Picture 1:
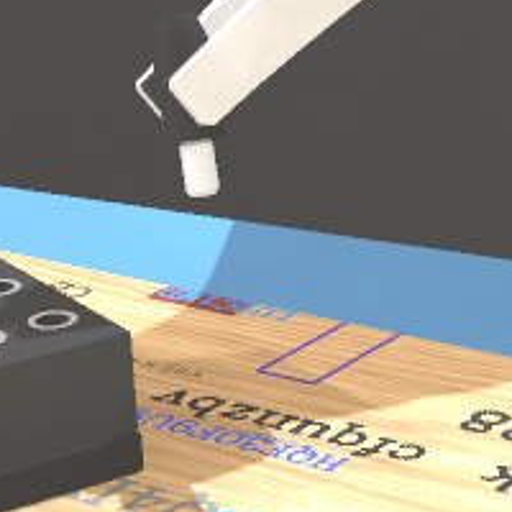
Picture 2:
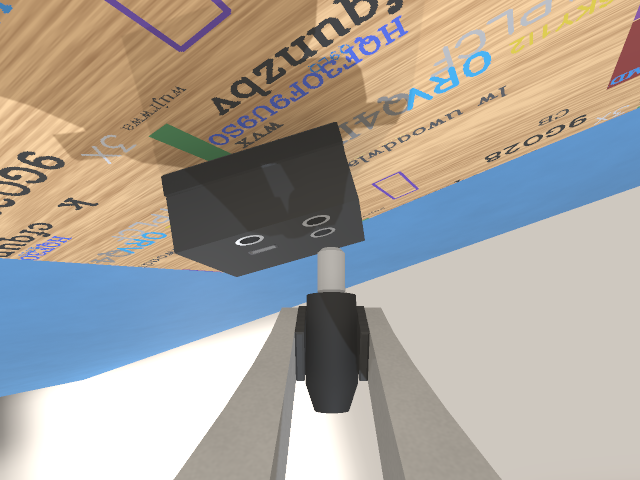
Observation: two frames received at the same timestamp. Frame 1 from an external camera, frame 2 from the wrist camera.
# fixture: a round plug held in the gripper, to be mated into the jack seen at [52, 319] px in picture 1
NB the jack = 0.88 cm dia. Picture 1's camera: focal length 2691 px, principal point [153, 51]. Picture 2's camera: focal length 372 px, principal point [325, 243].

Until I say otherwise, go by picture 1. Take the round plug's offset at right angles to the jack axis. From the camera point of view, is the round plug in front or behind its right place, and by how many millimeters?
Behind, 14.5 mm

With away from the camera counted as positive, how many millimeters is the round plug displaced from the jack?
14.5 mm

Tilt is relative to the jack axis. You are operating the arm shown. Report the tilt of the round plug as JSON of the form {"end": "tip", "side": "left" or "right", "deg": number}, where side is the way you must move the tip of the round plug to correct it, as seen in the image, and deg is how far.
{"end": "tip", "side": "left", "deg": 5}

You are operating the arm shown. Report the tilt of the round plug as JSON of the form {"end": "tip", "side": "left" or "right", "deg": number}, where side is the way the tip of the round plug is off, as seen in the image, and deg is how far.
{"end": "tip", "side": "right", "deg": 5}

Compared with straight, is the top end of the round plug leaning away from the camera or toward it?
Away

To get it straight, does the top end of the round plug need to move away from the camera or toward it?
Toward

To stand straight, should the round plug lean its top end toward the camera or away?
toward

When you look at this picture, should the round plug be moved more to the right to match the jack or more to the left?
left

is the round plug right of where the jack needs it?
yes
